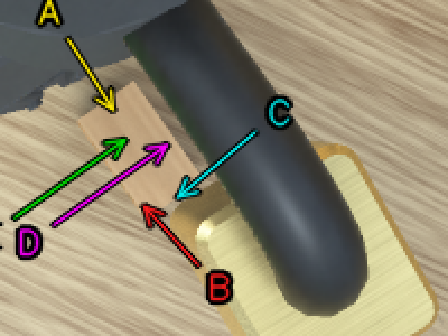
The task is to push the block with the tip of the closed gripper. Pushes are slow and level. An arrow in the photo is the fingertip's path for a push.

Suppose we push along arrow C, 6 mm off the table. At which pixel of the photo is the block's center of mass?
(138, 150)

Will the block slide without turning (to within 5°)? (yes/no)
no
